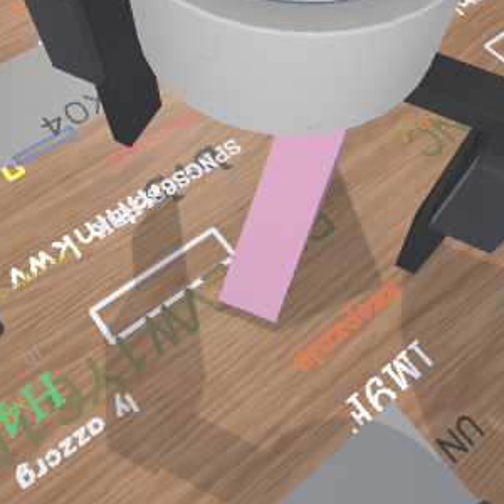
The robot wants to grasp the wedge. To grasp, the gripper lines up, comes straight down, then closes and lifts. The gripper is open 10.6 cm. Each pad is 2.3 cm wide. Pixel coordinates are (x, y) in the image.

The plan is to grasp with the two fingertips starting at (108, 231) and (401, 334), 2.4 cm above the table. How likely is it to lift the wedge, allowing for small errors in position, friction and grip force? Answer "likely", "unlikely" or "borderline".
unlikely
